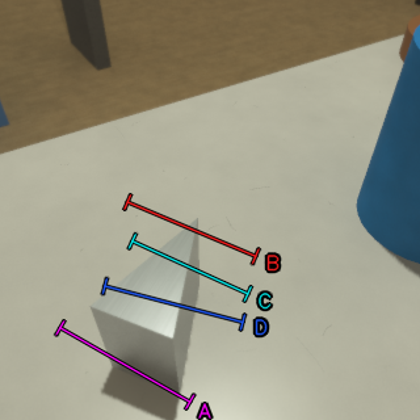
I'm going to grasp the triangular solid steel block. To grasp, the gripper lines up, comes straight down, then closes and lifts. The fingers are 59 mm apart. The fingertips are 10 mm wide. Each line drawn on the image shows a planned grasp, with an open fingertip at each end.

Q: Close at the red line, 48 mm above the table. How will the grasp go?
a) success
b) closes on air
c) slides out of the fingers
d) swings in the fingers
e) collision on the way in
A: b
